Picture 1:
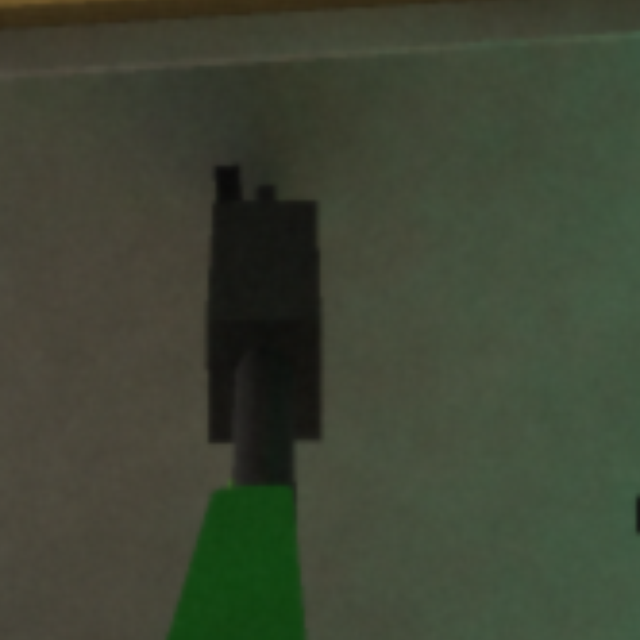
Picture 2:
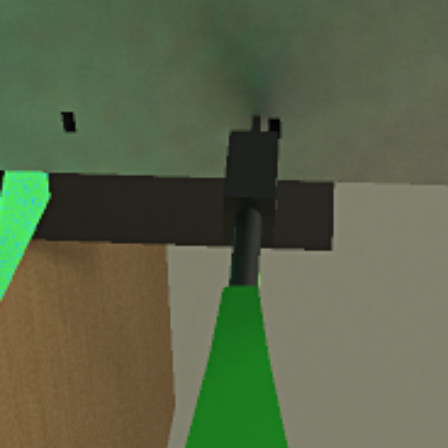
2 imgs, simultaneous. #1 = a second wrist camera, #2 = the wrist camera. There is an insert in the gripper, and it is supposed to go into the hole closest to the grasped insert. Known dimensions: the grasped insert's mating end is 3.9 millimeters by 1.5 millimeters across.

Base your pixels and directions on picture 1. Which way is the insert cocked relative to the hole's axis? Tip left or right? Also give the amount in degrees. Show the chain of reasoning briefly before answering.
Tip at [266, 202]
30 mm back along its center line: [264, 446]
If it were straight, that would be at [273, 461]
The difference has a component of 9.7 px left
At about 14.86 px/mm, that's 9.7 / 14.86 = 0.7 mm
Its back end leans asin(0.7 / 30) = 1° that way, so its tip points right
Final answer: Right, 1°
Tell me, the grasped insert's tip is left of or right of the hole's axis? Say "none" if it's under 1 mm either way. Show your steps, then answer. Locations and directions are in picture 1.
Tip at [266, 202], hole at [228, 188]
Gap along the axis ≈ 0.2 mm
Pushed straight in, it lands at [266, 200]
Its miss has a component of 37.2 px right
Scale that way ≈ 12.09 px/mm
Offset = 37.2 / 12.09 = 3.1 mm
Final answer: Right
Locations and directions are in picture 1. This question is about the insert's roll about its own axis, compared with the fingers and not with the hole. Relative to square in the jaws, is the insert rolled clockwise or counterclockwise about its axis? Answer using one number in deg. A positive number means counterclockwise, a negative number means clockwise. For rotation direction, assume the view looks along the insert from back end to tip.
-3
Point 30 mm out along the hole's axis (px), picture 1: [228, 446]
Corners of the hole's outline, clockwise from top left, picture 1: [214, 166], [239, 165], [242, 210], [218, 212]
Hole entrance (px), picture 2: [274, 128]
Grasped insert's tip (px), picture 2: [256, 122]
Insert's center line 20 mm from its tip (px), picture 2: [249, 206]
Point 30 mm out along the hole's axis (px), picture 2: [262, 256]
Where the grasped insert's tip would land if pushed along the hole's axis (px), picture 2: [256, 121]
